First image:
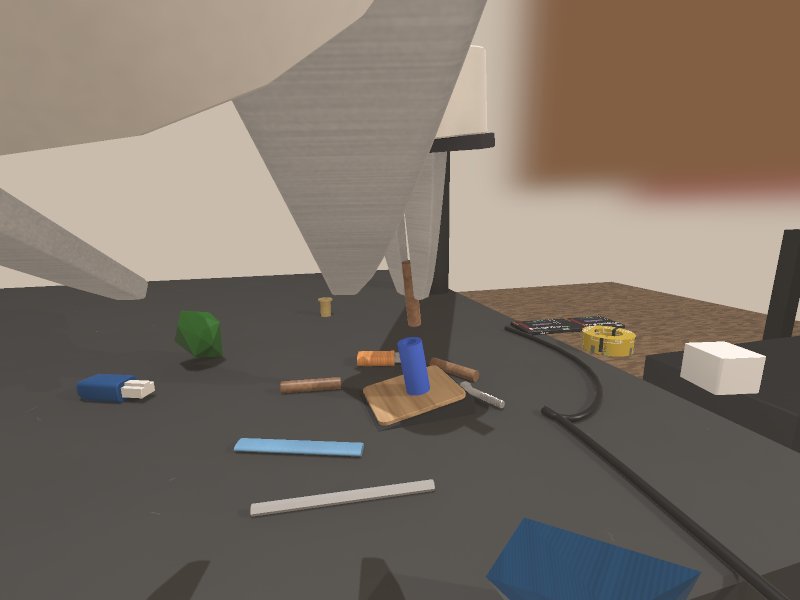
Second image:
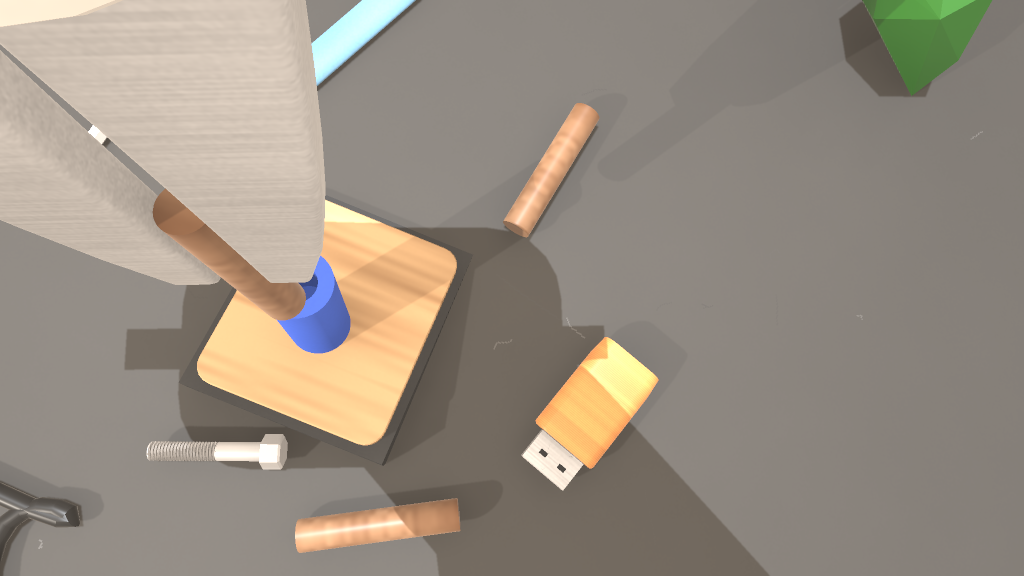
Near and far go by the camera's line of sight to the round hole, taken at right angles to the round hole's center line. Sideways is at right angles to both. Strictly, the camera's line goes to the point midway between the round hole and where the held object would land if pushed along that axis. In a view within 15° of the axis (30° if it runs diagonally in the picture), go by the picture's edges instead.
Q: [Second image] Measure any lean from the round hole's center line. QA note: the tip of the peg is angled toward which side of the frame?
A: Right

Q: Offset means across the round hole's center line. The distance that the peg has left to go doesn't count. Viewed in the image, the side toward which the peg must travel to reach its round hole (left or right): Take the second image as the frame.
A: Right

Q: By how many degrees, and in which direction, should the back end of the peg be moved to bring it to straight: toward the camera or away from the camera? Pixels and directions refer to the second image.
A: 5°, toward the camera

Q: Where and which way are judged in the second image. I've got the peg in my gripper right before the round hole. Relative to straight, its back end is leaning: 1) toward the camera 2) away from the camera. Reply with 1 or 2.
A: 2

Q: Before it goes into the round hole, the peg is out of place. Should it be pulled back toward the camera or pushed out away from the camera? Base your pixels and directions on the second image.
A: Pushed out

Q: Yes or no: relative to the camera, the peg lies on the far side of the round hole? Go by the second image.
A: No

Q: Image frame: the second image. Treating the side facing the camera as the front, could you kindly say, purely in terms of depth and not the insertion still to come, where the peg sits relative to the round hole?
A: In front of it
